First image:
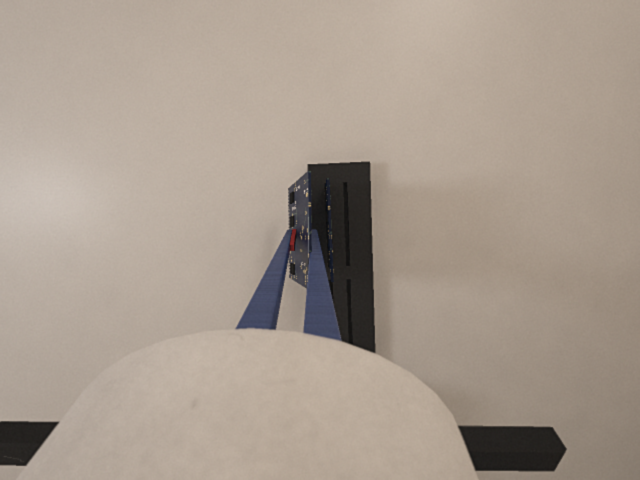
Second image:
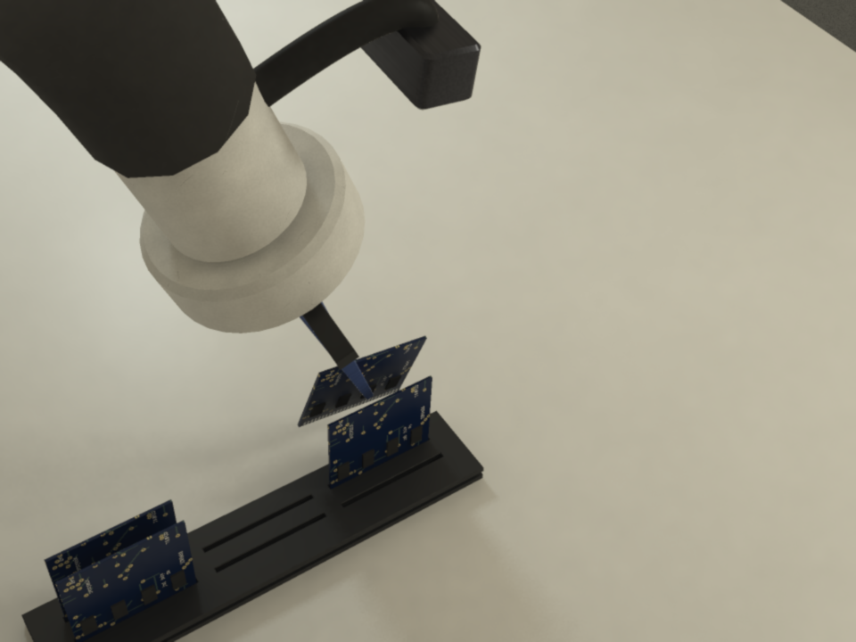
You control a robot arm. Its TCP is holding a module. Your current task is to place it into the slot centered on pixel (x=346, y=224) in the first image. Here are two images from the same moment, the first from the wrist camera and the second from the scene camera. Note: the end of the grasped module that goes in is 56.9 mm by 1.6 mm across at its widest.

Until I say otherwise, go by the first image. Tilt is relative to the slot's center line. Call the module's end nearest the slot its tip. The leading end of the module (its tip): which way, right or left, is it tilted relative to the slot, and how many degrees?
Left, 16°
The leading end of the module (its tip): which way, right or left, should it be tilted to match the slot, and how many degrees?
Right, 16°
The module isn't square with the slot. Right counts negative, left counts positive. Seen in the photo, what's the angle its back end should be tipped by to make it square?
16°
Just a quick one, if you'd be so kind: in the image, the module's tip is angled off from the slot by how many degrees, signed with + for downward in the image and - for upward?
+6°
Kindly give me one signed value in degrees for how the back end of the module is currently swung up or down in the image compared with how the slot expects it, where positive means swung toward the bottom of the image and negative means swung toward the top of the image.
-6°
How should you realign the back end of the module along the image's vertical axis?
Tilt it down
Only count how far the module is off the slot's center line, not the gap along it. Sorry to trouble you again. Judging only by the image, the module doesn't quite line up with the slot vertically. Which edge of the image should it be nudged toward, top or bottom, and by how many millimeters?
Top, 4 mm
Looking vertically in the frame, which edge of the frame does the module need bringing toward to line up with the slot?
The top edge
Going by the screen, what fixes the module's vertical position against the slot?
Bring it higher
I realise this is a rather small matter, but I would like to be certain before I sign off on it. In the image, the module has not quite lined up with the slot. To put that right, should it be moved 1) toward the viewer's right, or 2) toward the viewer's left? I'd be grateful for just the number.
1
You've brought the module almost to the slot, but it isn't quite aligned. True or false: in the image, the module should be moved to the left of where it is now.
False
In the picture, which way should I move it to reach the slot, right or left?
right
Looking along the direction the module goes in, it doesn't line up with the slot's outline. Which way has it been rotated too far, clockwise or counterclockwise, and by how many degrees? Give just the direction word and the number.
clockwise 3
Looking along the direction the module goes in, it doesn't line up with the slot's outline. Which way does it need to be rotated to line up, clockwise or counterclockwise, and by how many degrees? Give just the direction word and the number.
counterclockwise 3
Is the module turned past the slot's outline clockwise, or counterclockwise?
clockwise
